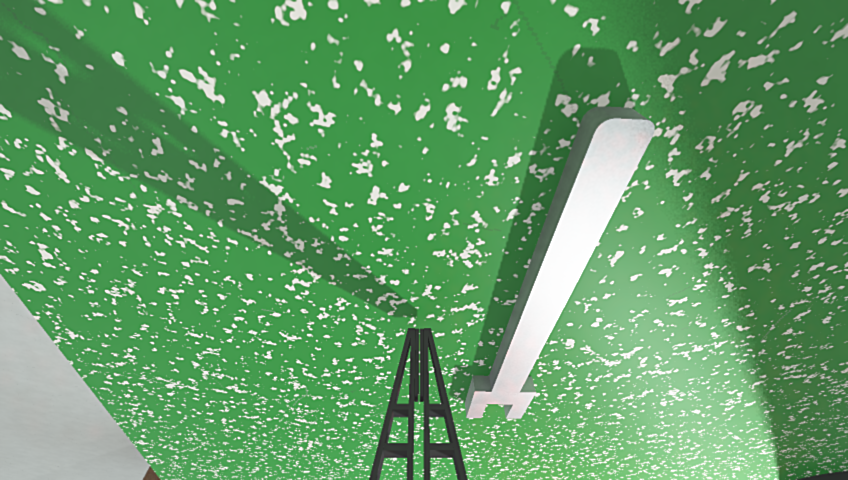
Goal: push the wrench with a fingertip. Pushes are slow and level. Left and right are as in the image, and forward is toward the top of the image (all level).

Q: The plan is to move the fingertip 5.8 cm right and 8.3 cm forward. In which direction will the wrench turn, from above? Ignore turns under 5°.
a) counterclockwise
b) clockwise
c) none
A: b
